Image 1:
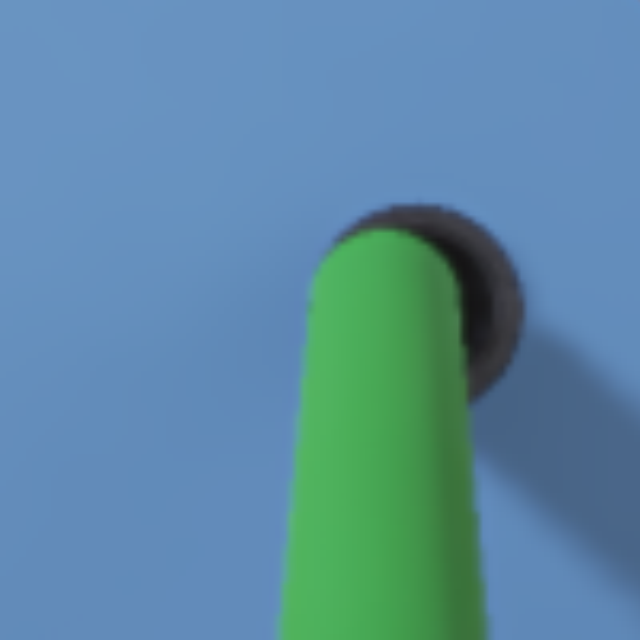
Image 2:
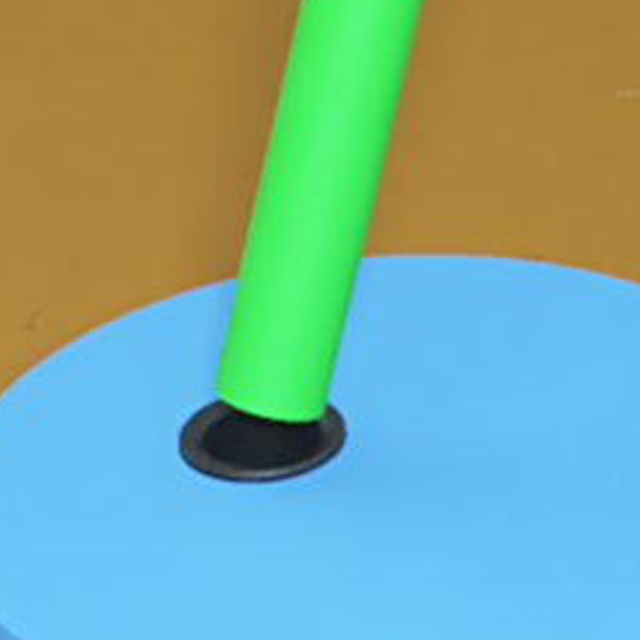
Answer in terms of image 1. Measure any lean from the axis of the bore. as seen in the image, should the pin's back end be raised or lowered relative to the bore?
it should be raised.

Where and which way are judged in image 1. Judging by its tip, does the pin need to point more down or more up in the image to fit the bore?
down

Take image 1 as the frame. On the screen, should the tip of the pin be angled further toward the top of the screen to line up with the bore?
No

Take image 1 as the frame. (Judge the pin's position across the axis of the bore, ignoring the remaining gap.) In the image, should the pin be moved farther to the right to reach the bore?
Yes
